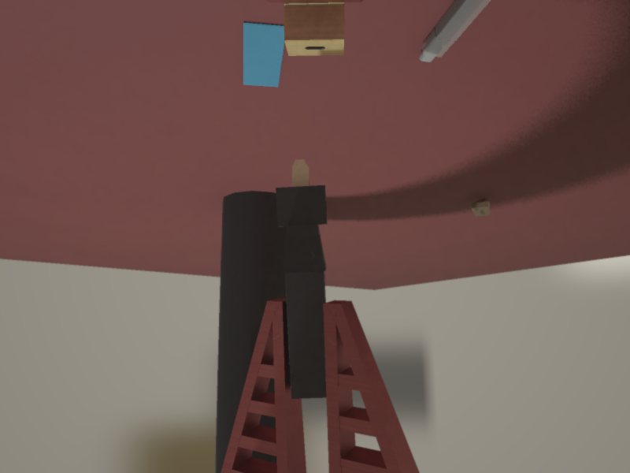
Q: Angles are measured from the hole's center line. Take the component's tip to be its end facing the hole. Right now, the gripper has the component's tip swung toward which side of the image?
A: Left
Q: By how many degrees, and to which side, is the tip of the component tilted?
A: 2.7° to the left
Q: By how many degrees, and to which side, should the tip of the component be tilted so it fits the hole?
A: 2.7° to the right
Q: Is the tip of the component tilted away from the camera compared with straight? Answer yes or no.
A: yes
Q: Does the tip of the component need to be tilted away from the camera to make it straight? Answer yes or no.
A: no
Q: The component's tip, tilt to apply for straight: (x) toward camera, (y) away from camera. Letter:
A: x
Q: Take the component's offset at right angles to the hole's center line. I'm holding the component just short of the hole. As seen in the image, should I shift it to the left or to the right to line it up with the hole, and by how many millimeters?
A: To the right, 4 mm
